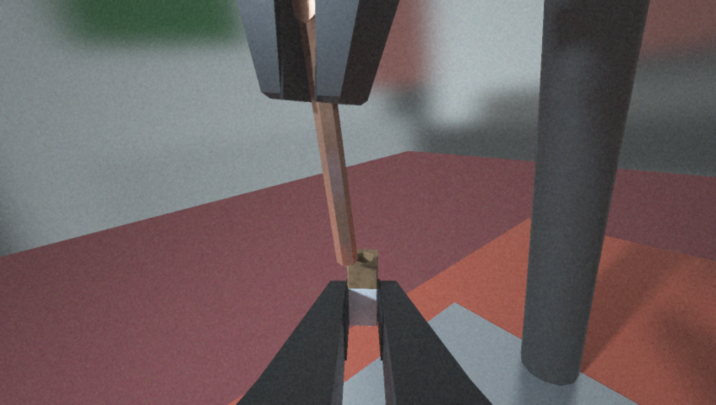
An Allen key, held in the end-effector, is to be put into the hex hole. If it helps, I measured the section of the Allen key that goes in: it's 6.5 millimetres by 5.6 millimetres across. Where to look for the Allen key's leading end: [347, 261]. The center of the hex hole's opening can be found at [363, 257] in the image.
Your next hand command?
Swing the Allen key's tail end 5.8° right, pivoting on its leading end. Twist it 18.5° counterclockwise, as seen from its tail end. Shift the Allen key 5.0 mm right and 9.1 mm farther from the camera. Then guide it straight in.
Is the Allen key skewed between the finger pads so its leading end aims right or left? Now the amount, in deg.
right, 8.8°
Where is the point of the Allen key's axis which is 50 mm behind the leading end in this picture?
[322, 86]
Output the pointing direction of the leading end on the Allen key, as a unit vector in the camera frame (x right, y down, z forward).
[0.11, 0.93, 0.34]
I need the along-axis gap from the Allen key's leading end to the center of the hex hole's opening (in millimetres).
3.7 mm
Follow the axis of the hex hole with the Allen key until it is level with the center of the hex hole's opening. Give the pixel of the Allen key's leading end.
[347, 272]
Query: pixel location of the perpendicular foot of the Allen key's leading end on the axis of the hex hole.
[363, 247]
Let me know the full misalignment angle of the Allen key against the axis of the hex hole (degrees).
5.9°
